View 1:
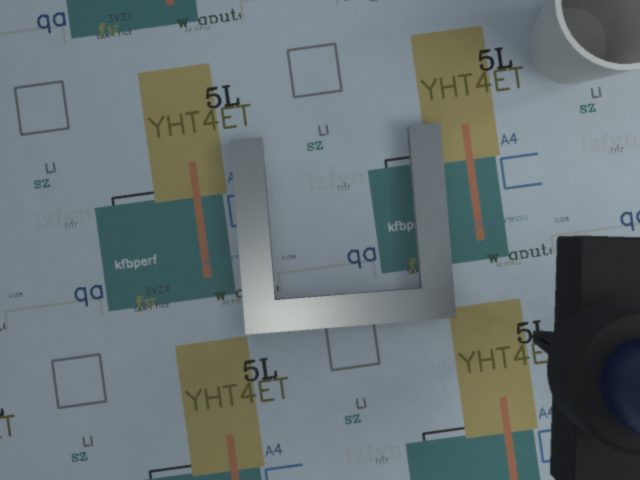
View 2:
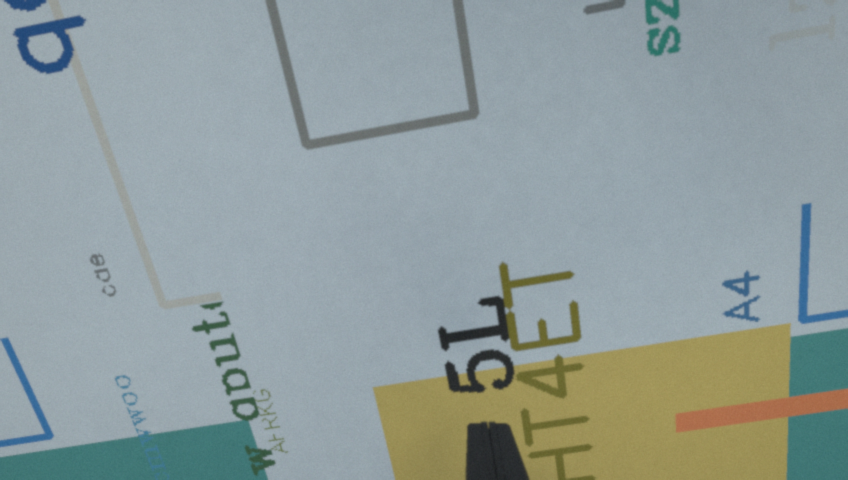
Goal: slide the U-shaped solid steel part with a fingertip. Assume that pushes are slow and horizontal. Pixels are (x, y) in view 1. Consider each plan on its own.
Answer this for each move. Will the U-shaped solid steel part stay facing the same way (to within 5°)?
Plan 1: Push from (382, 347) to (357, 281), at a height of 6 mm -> Yes
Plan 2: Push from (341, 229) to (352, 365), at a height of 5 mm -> Yes
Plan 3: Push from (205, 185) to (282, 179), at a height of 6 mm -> No
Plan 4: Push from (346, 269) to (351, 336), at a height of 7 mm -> Yes
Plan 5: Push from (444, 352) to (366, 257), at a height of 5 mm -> No
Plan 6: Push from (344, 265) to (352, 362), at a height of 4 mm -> Yes
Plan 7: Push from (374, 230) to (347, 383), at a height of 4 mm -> No
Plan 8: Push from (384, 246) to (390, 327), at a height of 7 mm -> No
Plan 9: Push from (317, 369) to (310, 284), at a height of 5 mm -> No
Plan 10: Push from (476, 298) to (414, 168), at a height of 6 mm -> No
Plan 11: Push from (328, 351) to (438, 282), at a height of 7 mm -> No
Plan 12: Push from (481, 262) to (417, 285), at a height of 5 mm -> No
